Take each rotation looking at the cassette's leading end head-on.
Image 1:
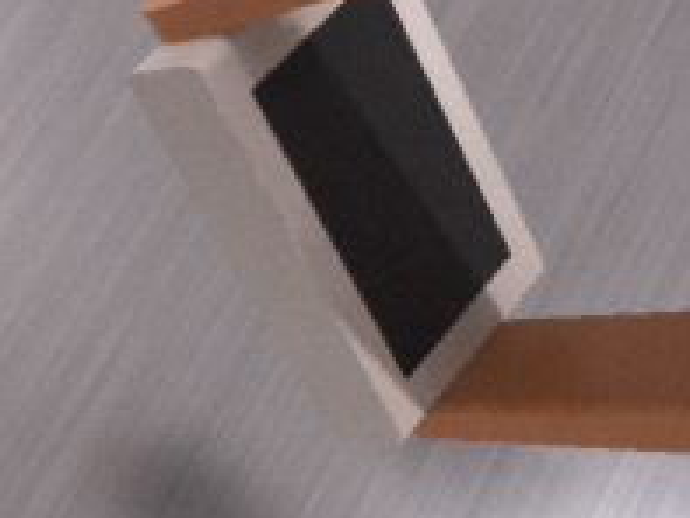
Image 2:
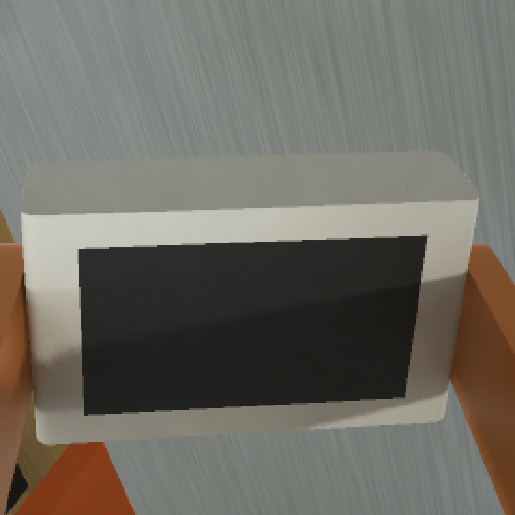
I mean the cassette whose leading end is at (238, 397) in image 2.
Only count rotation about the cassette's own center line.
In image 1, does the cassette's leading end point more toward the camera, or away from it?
Toward

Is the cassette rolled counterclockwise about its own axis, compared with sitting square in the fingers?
No

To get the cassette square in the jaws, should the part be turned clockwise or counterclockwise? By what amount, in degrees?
Counterclockwise, 5°
